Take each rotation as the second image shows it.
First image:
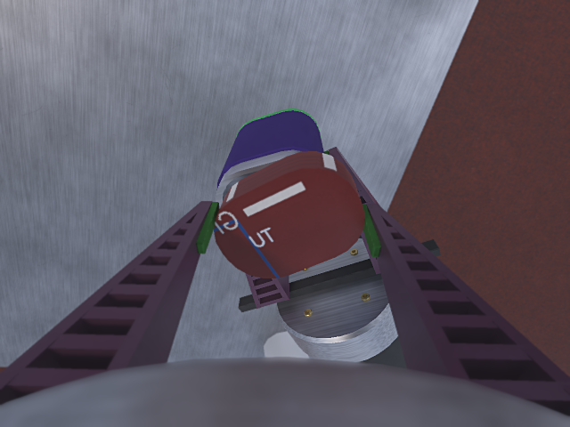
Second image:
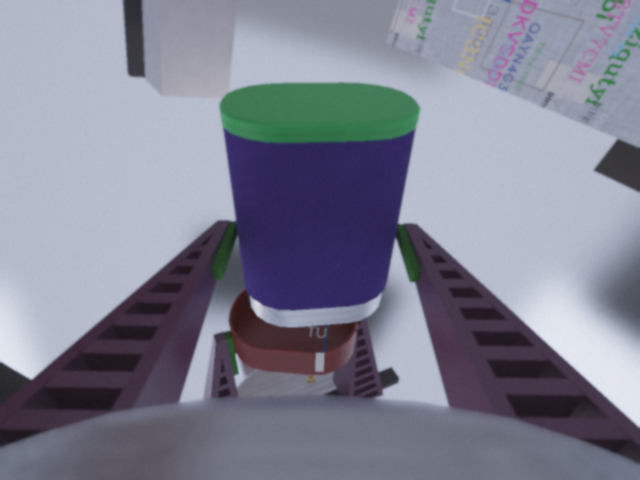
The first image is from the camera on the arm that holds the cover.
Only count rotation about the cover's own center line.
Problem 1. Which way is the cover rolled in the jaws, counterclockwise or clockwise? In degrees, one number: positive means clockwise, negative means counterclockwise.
29.3
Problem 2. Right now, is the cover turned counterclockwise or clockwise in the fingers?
Clockwise
